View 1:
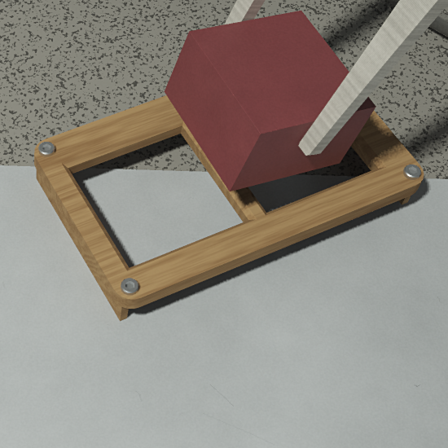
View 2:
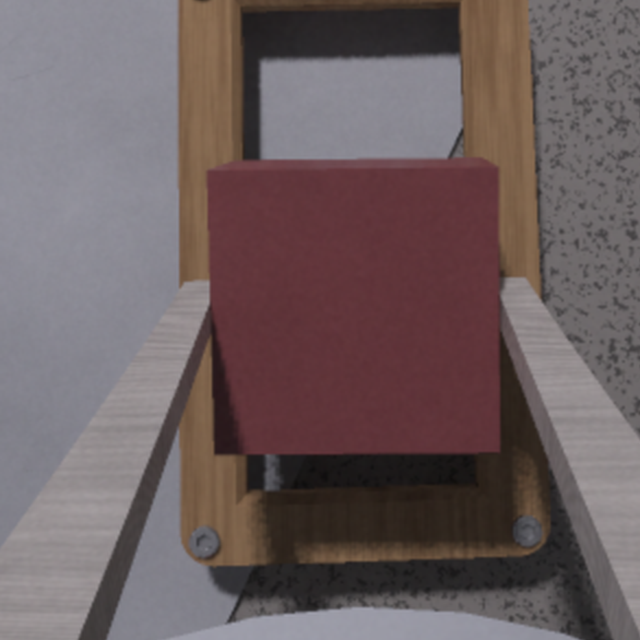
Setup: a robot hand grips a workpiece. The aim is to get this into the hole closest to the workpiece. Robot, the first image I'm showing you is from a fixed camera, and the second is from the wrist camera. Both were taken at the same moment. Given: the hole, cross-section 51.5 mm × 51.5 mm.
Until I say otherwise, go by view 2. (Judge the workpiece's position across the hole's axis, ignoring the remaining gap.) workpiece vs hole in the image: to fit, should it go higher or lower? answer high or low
low
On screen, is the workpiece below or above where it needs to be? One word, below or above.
above
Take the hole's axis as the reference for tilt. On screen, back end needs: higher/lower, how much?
Higher, 11°
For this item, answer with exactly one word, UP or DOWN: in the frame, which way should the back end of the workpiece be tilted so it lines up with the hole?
UP
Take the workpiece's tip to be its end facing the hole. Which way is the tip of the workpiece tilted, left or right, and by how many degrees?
Right, 2 degrees
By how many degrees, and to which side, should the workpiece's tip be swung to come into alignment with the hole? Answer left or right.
2 degrees, left
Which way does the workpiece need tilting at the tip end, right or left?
Left
